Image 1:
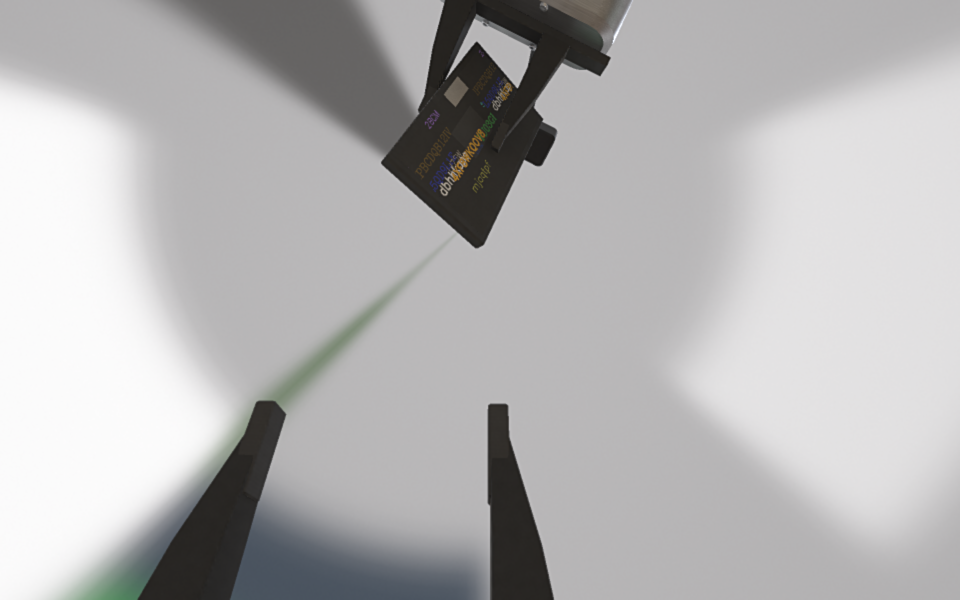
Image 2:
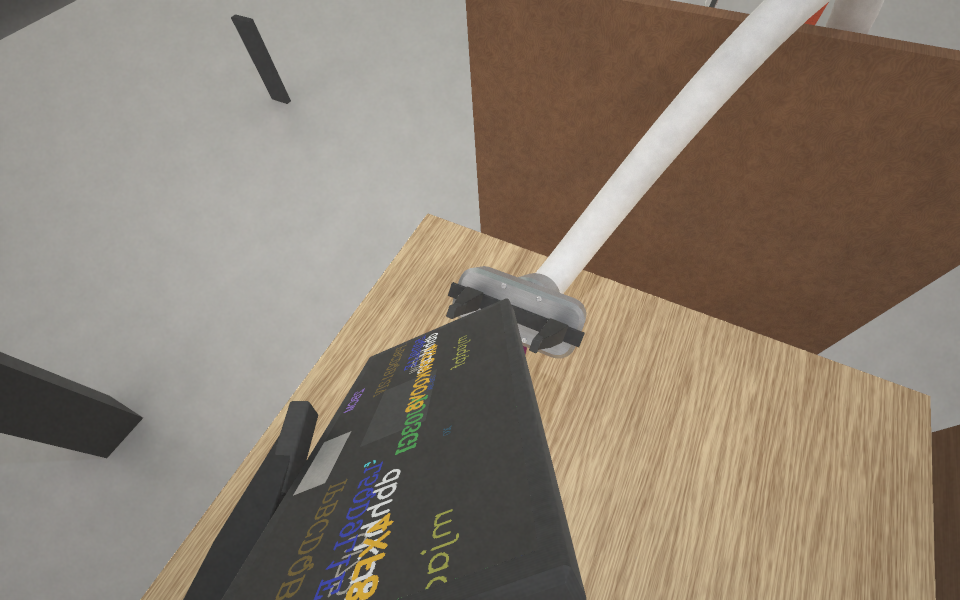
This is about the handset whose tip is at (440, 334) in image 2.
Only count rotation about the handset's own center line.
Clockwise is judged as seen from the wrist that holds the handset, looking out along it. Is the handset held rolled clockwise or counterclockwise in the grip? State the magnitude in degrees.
25 degrees counterclockwise
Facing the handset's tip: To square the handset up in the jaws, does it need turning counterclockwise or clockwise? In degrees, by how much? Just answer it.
25 degrees counterclockwise
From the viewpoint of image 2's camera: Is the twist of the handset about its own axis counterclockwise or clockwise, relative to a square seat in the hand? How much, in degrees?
25 degrees counterclockwise
